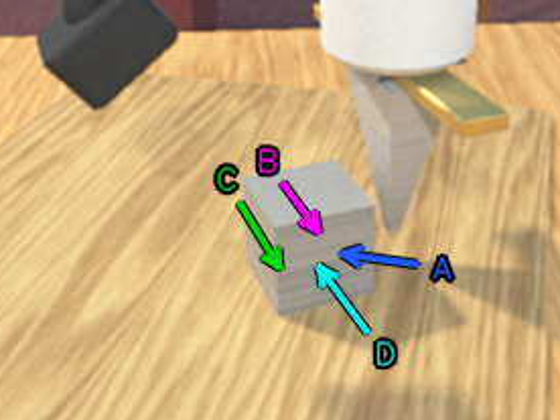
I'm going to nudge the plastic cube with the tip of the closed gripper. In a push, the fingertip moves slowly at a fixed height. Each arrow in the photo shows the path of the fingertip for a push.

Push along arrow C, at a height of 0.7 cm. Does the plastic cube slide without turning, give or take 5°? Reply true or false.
false
